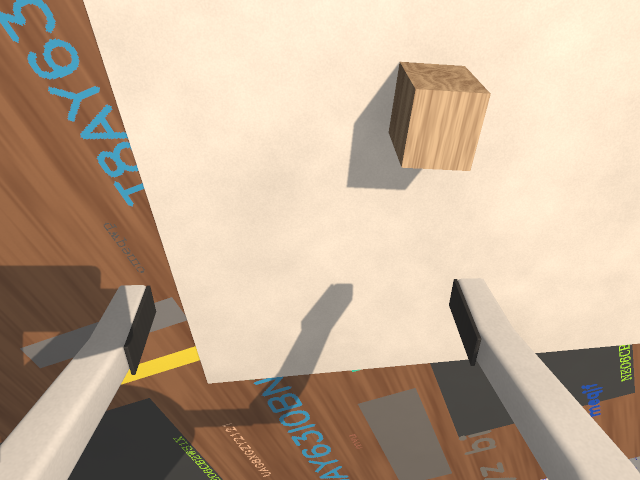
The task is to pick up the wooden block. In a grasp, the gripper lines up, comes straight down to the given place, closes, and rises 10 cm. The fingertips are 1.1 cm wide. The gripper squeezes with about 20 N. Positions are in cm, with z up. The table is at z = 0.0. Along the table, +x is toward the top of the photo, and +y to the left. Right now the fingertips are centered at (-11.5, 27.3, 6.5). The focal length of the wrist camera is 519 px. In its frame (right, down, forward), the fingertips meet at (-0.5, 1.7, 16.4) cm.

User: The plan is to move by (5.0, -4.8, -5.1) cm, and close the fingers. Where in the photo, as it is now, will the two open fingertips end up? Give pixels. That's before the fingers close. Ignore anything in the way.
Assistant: (303, 87) and (573, 85)

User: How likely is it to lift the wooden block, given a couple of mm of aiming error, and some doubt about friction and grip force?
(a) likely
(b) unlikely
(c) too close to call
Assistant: a

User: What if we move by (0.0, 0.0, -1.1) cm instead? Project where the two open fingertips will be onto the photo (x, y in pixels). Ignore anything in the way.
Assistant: (161, 276) and (442, 270)

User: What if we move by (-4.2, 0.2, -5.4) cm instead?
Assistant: (193, 290) and (403, 286)

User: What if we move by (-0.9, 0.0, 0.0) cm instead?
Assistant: (158, 319) and (447, 313)

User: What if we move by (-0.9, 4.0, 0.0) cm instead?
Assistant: (34, 322) and (326, 316)

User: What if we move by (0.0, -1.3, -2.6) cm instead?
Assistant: (206, 250) and (469, 245)

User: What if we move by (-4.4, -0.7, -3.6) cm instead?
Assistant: (209, 320) and (432, 315)

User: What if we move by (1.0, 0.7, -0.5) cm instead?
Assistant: (130, 262) and (431, 257)
